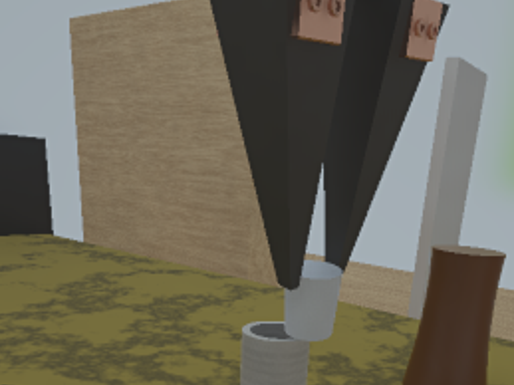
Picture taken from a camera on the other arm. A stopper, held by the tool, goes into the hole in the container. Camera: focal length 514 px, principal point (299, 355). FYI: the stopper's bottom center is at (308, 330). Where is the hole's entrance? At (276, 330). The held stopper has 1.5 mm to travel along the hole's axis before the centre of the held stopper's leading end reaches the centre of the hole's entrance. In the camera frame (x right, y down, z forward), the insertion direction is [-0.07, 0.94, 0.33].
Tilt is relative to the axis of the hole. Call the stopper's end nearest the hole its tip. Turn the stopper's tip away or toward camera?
toward

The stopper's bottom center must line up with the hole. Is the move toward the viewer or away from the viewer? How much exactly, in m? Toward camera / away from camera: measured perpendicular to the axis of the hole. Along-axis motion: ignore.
Unclear from this view: probably between 0.008 m toward and 0.004 m away. A closer look or another angle would help.

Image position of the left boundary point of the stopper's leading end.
(284, 328)

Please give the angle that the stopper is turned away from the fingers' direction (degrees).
0°

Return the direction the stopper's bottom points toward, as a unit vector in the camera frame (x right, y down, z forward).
[-0.08, 0.88, 0.46]

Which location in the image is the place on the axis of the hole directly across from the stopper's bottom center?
(276, 327)

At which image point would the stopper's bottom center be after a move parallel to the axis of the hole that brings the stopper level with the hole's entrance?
(307, 334)
